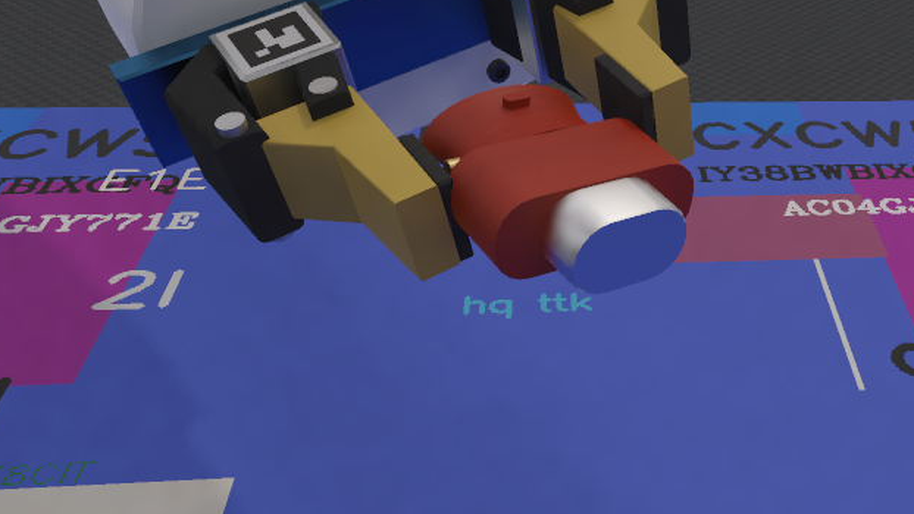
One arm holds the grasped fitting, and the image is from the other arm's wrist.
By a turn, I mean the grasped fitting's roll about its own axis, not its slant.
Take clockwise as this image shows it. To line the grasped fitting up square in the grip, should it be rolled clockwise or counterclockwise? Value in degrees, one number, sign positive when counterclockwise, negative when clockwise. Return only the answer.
+13.4
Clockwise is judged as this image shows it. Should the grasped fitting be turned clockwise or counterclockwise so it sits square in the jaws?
counterclockwise
